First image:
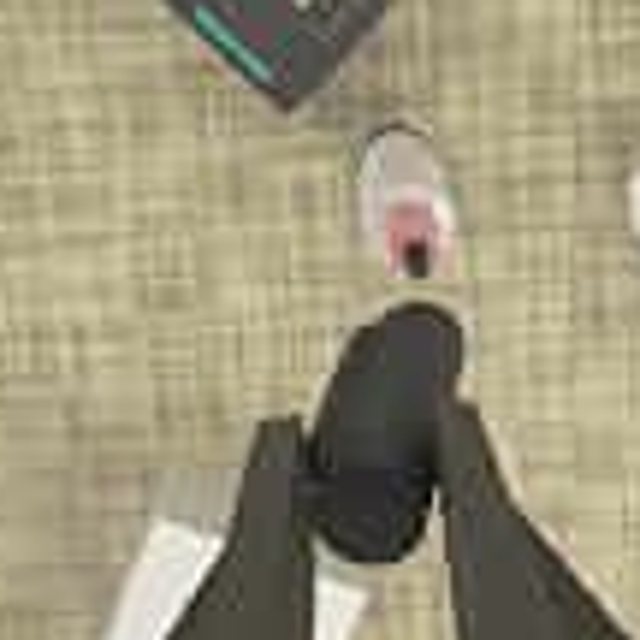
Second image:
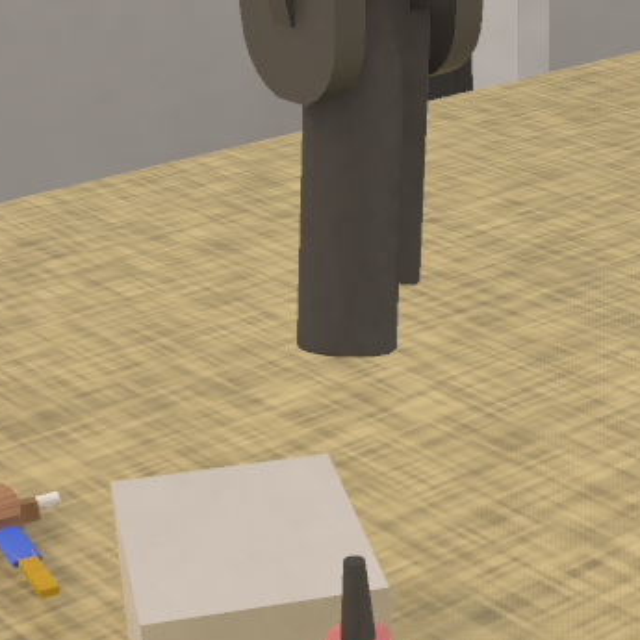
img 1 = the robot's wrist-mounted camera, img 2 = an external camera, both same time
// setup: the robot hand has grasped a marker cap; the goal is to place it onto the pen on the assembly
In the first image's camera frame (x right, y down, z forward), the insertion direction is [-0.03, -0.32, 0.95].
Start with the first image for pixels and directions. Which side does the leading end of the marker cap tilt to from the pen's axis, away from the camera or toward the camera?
toward
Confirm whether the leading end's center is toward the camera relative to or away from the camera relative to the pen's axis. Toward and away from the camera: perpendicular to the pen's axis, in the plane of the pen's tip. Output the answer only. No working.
away
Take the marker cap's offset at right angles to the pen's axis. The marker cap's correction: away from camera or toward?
Toward the camera.
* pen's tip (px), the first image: [419, 272]
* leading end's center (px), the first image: [419, 343]
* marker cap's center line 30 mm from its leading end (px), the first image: [380, 472]
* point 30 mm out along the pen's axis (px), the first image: [434, 340]
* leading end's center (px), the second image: [346, 348]
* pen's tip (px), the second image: [354, 560]
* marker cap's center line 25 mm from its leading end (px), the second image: [354, 120]
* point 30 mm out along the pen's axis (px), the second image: [342, 321]
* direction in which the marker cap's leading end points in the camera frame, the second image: [-0.06, 0.97, 0.24]
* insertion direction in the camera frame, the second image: [0.00, 0.90, 0.44]
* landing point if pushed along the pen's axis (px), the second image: [356, 551]
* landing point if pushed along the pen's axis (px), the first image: [408, 283]
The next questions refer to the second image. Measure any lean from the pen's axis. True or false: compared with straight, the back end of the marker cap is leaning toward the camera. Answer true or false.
false
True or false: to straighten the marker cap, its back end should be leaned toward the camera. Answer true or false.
true
